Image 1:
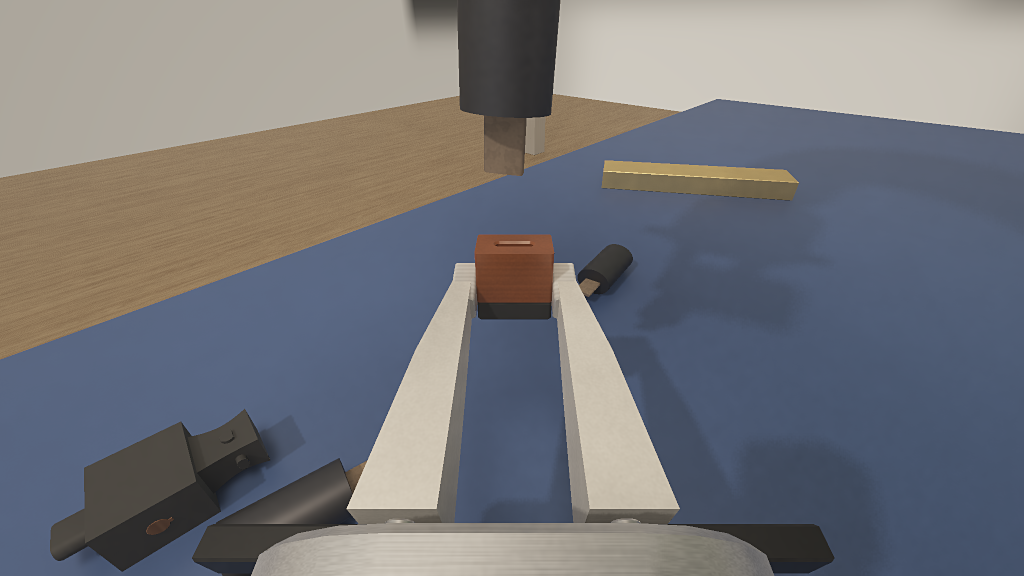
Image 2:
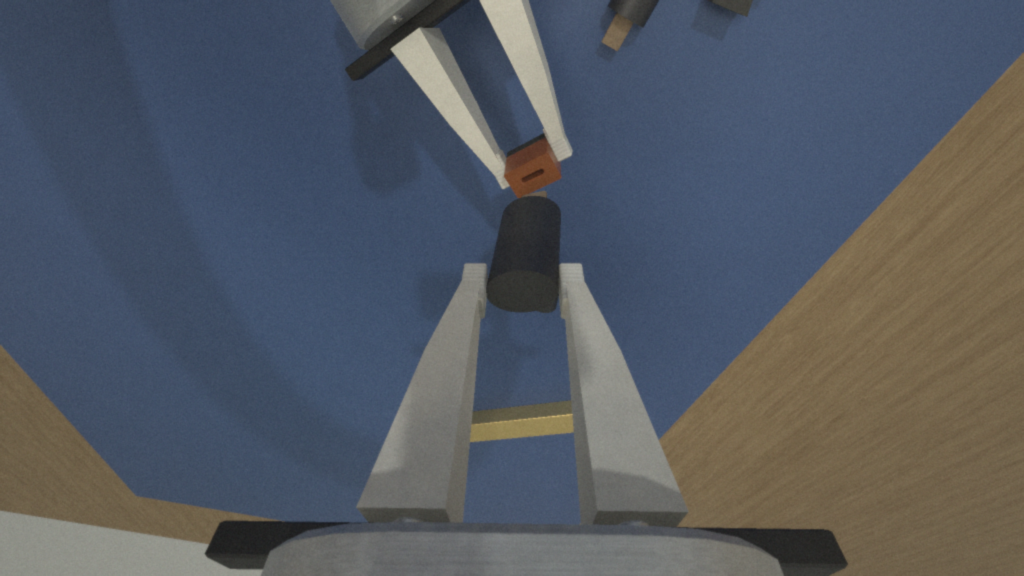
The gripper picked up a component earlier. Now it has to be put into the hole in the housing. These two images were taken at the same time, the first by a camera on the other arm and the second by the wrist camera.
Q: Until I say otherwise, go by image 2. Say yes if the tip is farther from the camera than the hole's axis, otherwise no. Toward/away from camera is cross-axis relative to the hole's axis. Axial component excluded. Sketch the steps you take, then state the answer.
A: Image 2: tip at (534, 195), hole at (532, 176)
Image 1: tip at (503, 173), hole at (514, 243)
Let g be the gap along the axis, d the offset away from image 2's camera, and s the offset to the right in image 2
s ≈ 1.1 mm
In image 2 it looks 7.4 mm out along the axis: 0.48 g + 0.88 d - 0.01 s = 7.4
In image 1 it looks 19.3 mm out along the axis: 0.91 g + 0.36 d + 0.22 s = 19.3
Solving: g = 22.5 mm, d = -3.8 mm
=> No
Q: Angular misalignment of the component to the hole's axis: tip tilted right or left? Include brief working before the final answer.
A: Tip at (534, 195)
50 mm back along its center line: (523, 275)
If it were straight, that would be at (530, 275)
The difference has a component of 7.1 px left
At about 3.04 px/mm, that's 7.1 / 3.04 = 2.3 mm
Its back end leans asin(2.3 / 50) = 3° that way, so its tip points right
=> Right
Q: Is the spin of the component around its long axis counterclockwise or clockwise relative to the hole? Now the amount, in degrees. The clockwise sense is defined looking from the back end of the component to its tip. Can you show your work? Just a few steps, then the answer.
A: Across its tip, its midline runs from (522, 197) to (546, 192)
Matched to the hole, that would run from (523, 199) to (545, 190)
So it's rolled about 13° clockwise
=> 13 degrees clockwise
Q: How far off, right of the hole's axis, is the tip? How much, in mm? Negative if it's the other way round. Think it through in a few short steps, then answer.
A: Tip at (534, 195), hole at (532, 176)
Gap along the axis ≈ 22.5 mm
Pushed straight in, it lands at (535, 169)
Its miss has a component of 2.4 px right
Scale that way ≈ 2.16 px/mm
Offset = 2.4 / 2.16 = 1.1 mm
=> 1.1
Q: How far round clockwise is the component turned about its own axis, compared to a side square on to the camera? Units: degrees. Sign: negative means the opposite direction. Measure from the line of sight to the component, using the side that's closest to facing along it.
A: -22
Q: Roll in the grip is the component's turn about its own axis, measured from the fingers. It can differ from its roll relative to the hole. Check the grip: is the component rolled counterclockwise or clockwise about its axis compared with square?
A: Counterclockwise
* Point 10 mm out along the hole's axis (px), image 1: (514, 212)
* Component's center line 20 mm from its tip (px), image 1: (505, 93)
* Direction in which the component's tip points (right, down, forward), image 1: [-0.04, 0.85, 0.52]
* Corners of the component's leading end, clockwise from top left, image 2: (521, 195), (545, 190), (546, 194), (522, 199)
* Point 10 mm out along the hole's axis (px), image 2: (531, 187)
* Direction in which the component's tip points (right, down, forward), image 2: [0.10, -0.69, 0.72]
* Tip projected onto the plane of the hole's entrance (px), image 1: (504, 247)
